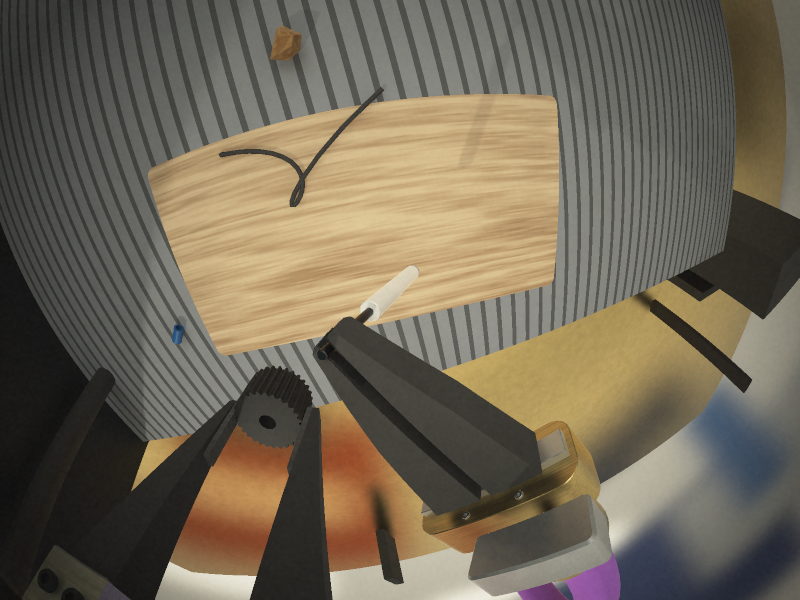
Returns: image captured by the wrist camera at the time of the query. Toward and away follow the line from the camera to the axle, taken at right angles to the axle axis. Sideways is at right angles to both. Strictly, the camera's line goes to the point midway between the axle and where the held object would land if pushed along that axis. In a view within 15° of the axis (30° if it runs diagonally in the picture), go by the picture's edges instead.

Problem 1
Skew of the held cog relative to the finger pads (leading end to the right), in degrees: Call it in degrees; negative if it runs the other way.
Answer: 0
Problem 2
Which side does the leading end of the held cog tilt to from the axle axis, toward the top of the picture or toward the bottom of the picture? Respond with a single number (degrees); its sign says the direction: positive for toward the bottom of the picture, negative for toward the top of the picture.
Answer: -13
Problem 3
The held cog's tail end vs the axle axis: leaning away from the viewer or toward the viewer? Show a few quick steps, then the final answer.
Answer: Leading end at (281, 394)
10 mm back along its center line: (272, 411)
If it were straight, that would be at (264, 410)
The difference has a component of 3.7 px toward the viewer
At about 1.84 px/mm, that's 3.7 / 1.84 = 2.0 mm
Its tail end leans asin(2.0 / 10) = 12° that way, so its leading end points away from the viewer
Answer: Toward
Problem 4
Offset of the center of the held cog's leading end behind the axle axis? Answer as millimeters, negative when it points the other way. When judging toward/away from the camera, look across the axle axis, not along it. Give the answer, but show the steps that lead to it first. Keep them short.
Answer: Leading end at (281, 394), axle at (321, 356)
Gap along the axis ≈ 31.3 mm
Pushed straight on, it lands at (323, 354)
Its miss has a component of 2.2 px toward the viewer
Scale that way ≈ 1.85 px/mm
Offset = 2.2 / 1.85 = 1.2 mm
Answer: -1.2
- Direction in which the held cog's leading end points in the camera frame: [-0.04, -0.30, 0.95]
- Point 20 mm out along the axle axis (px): (296, 379)
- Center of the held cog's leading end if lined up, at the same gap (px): (279, 395)
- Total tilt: 17°
